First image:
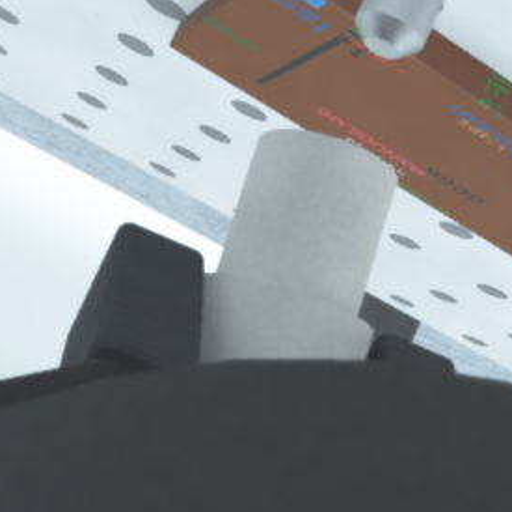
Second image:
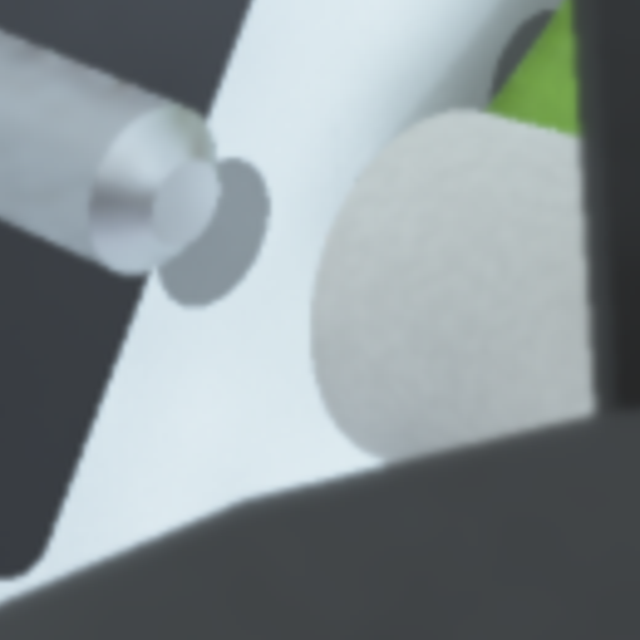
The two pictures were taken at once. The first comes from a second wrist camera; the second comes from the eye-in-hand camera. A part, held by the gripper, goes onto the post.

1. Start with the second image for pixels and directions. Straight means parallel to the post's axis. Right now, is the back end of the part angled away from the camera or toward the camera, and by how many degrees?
Toward the camera, 5.6 degrees
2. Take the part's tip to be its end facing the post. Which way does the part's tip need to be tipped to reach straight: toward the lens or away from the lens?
Toward the lens, by 5.6°.
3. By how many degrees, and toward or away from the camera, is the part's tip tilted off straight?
5.6 degrees, away from the camera.
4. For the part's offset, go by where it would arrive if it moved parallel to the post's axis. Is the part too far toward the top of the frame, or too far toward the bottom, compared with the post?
Too far toward the top
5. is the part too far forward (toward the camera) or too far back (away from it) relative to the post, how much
too far back, 1 mm
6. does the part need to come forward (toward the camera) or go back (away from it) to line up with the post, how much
forward, 1 mm
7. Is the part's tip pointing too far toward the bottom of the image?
Yes
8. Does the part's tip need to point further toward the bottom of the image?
No
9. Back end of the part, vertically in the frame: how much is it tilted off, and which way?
4.8°, up
